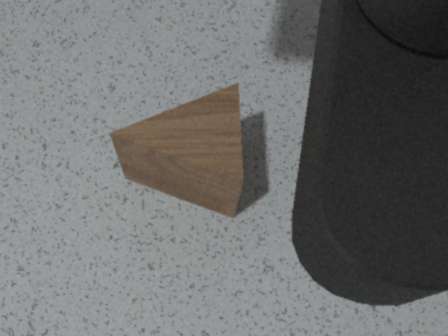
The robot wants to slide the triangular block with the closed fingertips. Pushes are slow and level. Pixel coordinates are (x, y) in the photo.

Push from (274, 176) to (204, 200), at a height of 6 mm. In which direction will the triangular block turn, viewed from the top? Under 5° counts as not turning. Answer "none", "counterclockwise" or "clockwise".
clockwise
